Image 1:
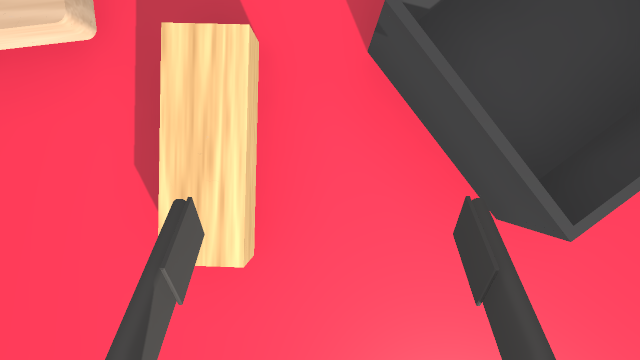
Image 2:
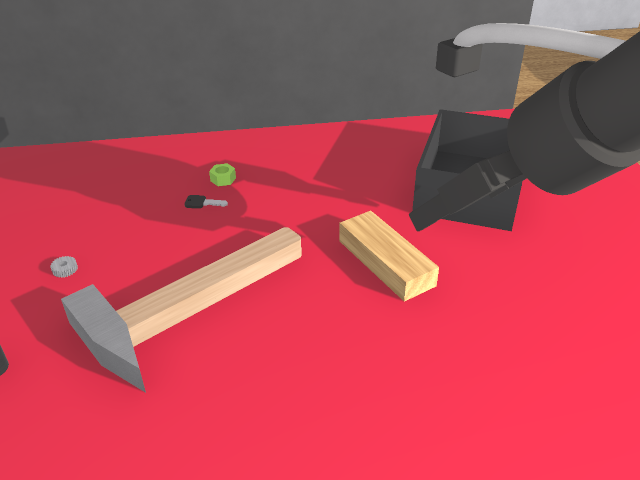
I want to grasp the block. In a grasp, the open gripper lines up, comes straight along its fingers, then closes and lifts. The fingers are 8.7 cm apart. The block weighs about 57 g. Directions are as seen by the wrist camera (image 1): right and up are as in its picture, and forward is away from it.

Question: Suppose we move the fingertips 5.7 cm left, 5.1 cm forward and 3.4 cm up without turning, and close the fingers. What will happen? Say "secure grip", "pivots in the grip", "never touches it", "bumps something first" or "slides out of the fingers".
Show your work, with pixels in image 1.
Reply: Open fingertips: (114, 133) and (297, 132)
Their height above the table: 1.1 cm
Way in: clear.
The fingers overlap it by 2.5 cm from their tips.
Width at the pads: 3.7 cm
Once gripped, the pads press on it head-on.
Weight: about 57 g
Center of mass: (211, 147)
The pads can hold that.
Answer: secure grip

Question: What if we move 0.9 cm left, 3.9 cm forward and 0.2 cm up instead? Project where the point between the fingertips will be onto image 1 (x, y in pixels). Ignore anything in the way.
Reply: (304, 202)

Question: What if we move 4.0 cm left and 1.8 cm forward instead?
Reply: (221, 211)

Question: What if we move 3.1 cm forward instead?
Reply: (326, 209)

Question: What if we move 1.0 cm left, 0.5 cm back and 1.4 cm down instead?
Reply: (295, 261)

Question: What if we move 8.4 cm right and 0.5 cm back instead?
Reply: (589, 217)

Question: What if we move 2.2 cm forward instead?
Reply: (326, 210)

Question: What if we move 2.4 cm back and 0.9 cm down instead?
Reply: (329, 258)
